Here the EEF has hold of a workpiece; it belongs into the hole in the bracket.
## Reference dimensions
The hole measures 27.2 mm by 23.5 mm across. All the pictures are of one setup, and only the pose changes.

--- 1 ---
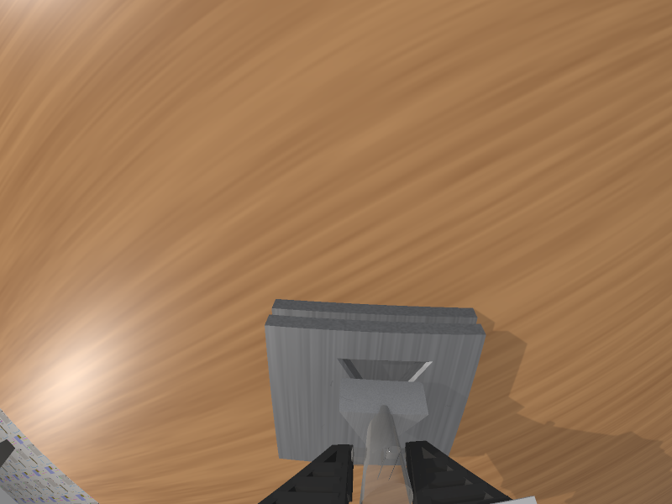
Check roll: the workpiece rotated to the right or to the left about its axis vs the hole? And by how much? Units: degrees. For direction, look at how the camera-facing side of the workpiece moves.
4 degrees right
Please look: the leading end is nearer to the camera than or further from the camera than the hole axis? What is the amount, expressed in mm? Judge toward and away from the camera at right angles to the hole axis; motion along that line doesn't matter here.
2 mm further
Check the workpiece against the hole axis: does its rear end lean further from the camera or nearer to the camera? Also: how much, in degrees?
7 degrees further
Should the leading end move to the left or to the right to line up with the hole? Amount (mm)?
2 mm right
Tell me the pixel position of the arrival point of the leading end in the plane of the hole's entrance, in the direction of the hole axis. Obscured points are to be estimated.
(377, 385)

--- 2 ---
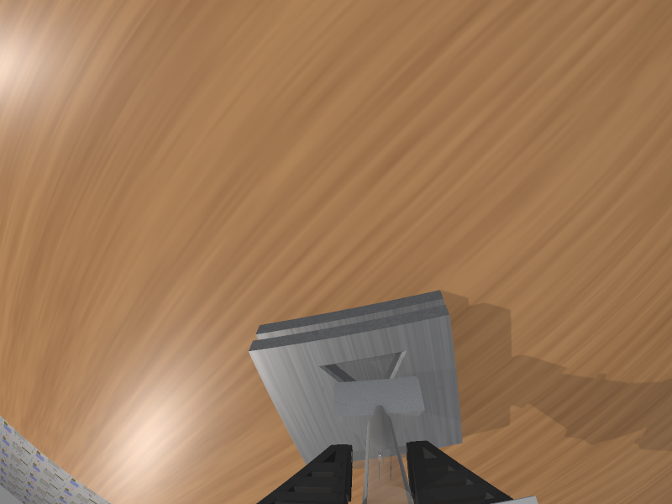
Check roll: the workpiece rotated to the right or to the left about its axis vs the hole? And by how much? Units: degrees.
10 degrees right
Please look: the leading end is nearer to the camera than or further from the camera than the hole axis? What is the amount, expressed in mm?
3 mm nearer
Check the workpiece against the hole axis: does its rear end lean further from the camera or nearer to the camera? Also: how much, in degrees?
8 degrees further
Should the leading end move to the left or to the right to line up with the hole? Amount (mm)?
3 mm left
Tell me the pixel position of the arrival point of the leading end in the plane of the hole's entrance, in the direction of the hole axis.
(375, 370)

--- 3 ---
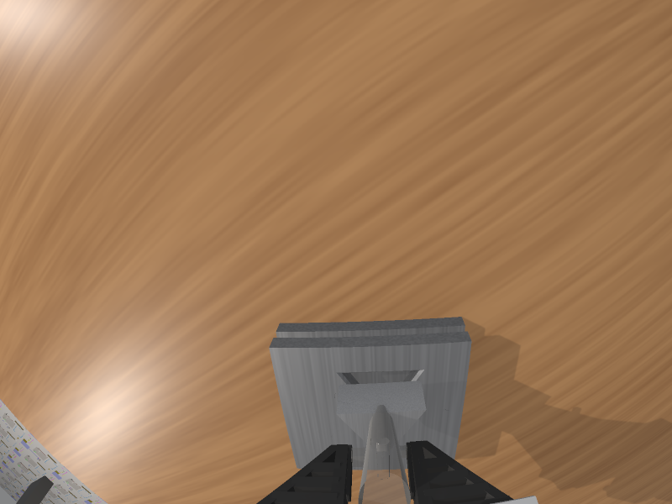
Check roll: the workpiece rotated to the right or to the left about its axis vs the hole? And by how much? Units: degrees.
0 degrees
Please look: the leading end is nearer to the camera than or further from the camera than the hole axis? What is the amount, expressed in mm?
6 mm nearer
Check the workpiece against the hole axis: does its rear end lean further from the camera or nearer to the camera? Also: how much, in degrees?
2 degrees further
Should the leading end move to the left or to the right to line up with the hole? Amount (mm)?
0 mm
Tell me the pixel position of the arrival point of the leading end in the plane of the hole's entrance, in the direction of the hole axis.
(380, 378)

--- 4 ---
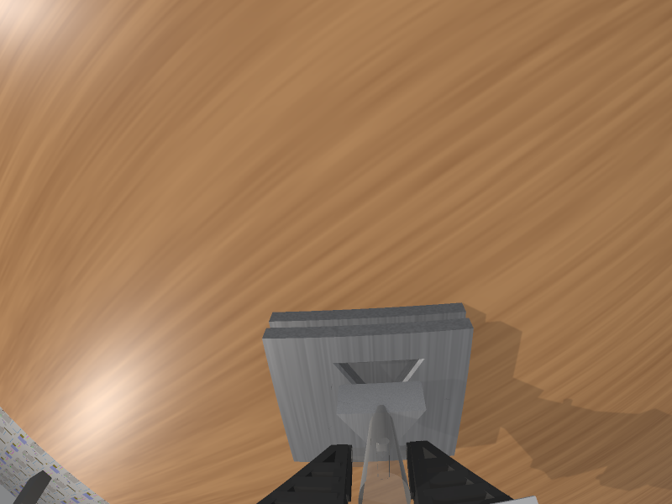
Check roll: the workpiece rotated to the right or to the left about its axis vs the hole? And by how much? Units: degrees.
0 degrees
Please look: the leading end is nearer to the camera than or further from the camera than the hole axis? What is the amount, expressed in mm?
0 mm
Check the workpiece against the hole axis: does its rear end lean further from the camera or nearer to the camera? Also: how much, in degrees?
0 degrees
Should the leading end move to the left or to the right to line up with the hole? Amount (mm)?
0 mm
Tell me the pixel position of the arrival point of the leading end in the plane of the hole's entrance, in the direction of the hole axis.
(379, 380)

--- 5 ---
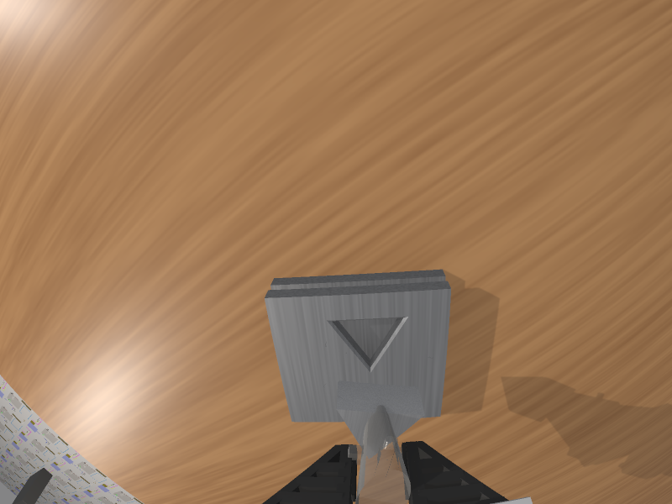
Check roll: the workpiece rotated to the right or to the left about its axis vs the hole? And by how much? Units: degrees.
11 degrees right
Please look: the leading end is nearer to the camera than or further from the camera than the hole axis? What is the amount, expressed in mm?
4 mm further
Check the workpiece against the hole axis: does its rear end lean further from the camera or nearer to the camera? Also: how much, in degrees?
1 degree nearer
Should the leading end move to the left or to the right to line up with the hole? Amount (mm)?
2 mm left
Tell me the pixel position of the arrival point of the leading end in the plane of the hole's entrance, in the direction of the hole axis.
(373, 346)

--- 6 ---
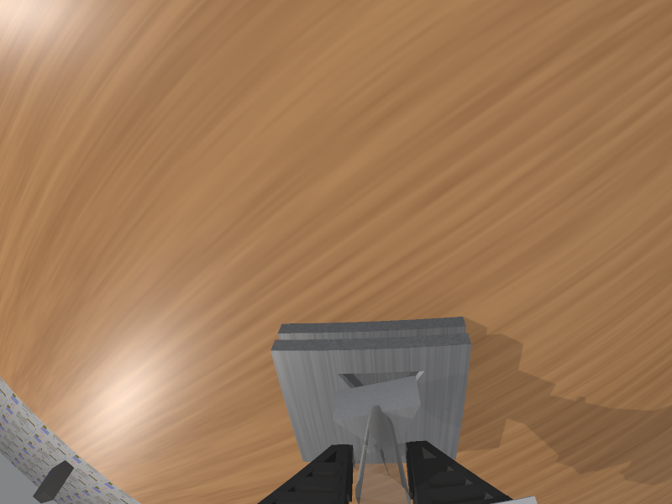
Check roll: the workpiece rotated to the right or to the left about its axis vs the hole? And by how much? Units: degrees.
10 degrees left
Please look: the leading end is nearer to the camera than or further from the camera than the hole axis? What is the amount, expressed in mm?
8 mm nearer
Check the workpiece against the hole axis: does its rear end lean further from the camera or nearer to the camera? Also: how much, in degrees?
1 degree nearer
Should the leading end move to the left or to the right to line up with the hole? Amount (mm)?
0 mm
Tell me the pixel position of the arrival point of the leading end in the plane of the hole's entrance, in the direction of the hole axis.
(381, 374)

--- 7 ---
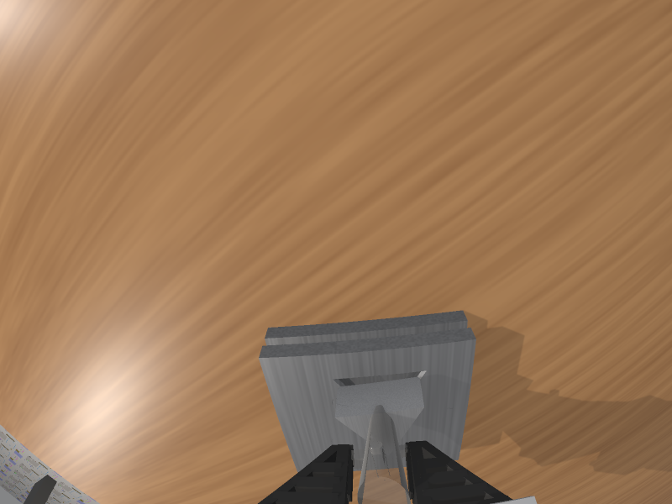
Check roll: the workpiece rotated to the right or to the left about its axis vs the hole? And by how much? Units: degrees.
5 degrees left
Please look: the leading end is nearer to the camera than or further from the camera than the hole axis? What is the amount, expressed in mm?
3 mm nearer
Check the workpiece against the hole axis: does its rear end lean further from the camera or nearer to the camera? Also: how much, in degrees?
0 degrees
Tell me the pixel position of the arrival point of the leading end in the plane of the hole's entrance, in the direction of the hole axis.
(380, 388)

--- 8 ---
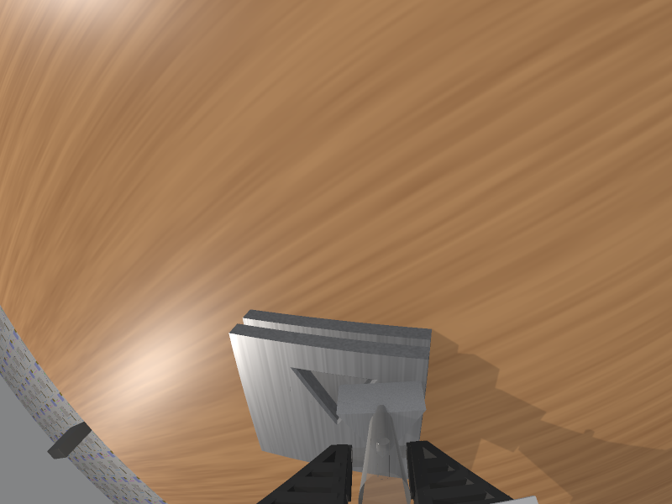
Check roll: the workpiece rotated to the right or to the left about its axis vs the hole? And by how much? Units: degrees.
2 degrees left
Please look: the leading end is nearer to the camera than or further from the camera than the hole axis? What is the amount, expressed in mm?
8 mm nearer
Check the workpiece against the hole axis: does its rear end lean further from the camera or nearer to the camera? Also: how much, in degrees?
4 degrees nearer
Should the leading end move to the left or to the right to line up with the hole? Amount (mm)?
15 mm left
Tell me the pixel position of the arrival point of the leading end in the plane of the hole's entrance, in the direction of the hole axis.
(382, 391)
